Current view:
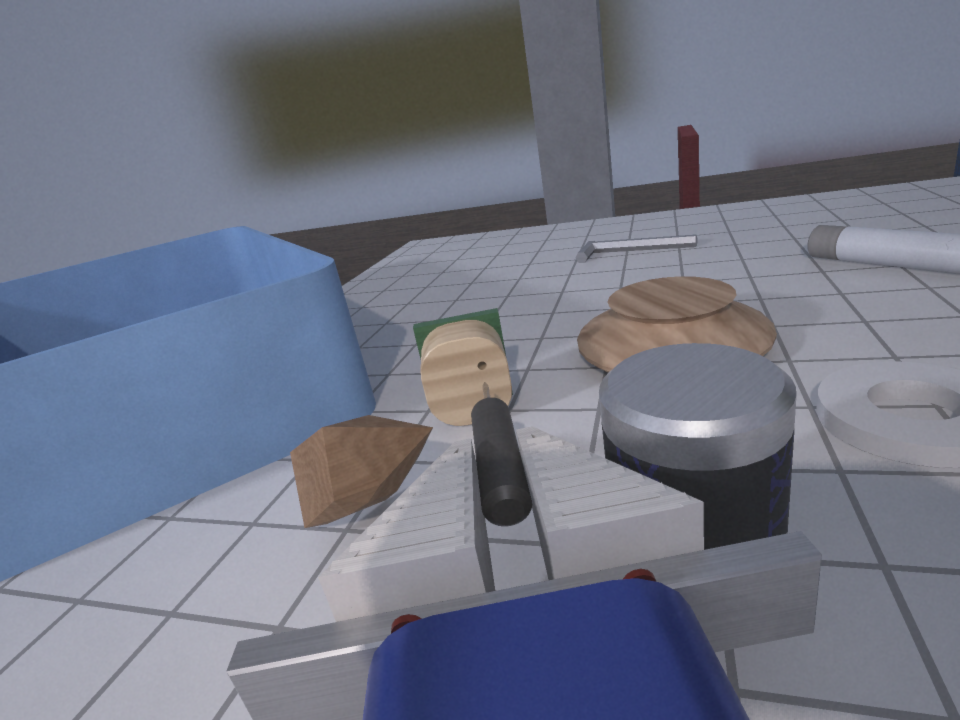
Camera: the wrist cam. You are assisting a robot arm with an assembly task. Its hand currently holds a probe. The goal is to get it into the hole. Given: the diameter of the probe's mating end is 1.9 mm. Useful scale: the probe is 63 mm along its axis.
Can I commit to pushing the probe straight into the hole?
Yes. It's lined up and straight, so slide it straight in.
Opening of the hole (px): [482, 365]
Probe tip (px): [484, 382]
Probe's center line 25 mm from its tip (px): [491, 422]
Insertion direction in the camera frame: [-0.08, -0.40, 0.91]
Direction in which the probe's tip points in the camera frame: [-0.08, -0.40, 0.91]
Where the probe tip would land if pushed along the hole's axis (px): [481, 364]
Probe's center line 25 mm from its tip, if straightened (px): [492, 422]
